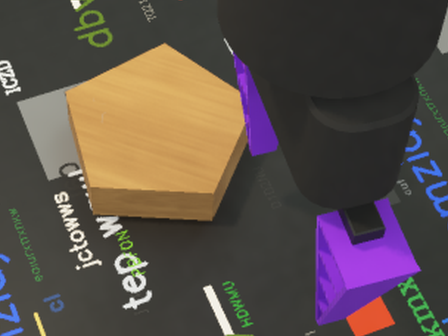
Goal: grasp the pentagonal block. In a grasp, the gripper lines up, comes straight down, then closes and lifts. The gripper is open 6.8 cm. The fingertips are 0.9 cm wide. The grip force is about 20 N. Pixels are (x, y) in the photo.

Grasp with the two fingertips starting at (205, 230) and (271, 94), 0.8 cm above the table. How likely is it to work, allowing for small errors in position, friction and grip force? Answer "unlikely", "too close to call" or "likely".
too close to call
